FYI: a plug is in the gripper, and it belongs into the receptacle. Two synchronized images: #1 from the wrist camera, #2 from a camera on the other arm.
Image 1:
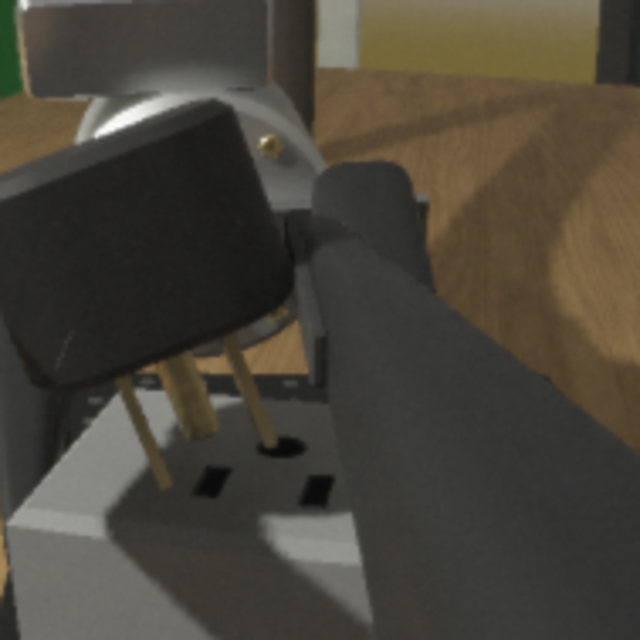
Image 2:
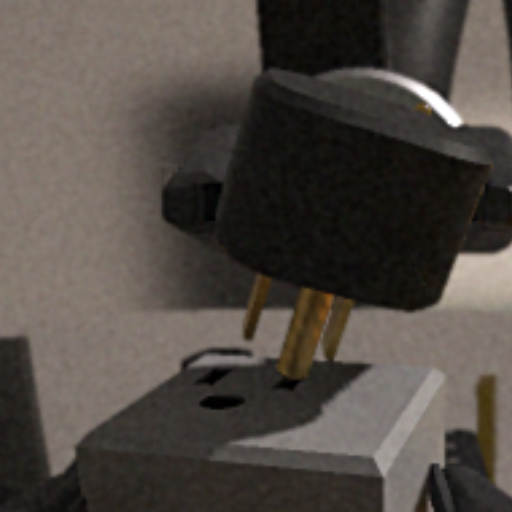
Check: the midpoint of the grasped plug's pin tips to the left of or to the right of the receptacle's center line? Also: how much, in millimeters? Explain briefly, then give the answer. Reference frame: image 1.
Leading end at (210, 448), receptacle at (272, 467)
Gap along the axis ≈ 4.0 mm
Pushed straight in, it lands at (211, 477)
Its miss has a component of 61.0 px to the left
Scale that way ≈ 8.24 px/mm
Offset = 61.0 / 8.24 = 7.4 mm
Answer: left, 7.4 mm

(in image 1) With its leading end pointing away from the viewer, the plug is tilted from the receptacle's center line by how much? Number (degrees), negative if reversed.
-5

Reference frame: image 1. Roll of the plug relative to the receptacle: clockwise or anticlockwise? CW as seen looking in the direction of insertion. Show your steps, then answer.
Across its leading end, its midline runs from (155, 470) to (265, 425)
Matched to the receptacle, that would run from (157, 461) to (265, 434)
So it's rolled about 24° anticlockwise
Answer: anticlockwise

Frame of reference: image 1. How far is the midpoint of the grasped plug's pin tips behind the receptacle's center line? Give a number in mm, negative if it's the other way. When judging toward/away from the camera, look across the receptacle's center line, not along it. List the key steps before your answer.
Image 1: leading end at (210, 448), receptacle at (272, 467)
Image 2: leading end at (288, 357), receptacle at (238, 388)
Let g be the gap along the axis, d the offset away from image 1's camera, and s the offset to the right in image 1
s ≈ -7.4 mm
In image 1 it looks 2.3 mm out along the axis: 0.89 g + 0.45 d + 0.01 s = 2.3
In image 2 it looks 4.2 mm out along the axis: 0.95 g - 0.3 d + 0.06 s = 4.2
Solving: g = 4.0 mm, d = -2.7 mm
Answer: -2.7

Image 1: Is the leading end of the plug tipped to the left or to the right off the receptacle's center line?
right

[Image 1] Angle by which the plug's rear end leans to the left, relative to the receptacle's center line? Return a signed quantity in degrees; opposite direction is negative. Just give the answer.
20
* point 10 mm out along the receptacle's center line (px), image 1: (271, 393)
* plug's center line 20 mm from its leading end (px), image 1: (148, 296)
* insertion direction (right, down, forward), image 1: [0.01, 0.98, 0.22]
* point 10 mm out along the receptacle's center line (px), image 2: (234, 323)
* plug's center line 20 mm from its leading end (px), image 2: (329, 231)
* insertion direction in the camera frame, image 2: [0.03, 0.93, 0.38]
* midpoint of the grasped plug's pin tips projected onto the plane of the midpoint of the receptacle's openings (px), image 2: (290, 383)

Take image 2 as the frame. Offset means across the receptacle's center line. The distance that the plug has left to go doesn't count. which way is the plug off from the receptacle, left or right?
right

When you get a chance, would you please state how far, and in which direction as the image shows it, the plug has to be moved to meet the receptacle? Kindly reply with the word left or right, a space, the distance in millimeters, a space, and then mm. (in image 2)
left 7.7 mm
